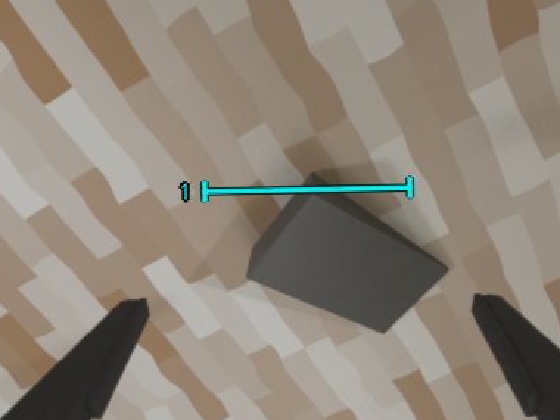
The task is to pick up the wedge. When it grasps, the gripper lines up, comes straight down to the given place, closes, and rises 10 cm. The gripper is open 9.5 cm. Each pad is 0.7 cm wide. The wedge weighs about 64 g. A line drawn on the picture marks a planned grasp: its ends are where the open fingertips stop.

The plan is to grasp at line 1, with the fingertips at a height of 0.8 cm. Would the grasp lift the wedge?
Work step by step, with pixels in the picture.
Open fingertips: [204, 191] and [409, 187]
Way in: clear.
The fingers overlap it by 1.9 cm from their tips.
They meet a corner or a slope.
That's too steep for friction to hold.
Answer: No
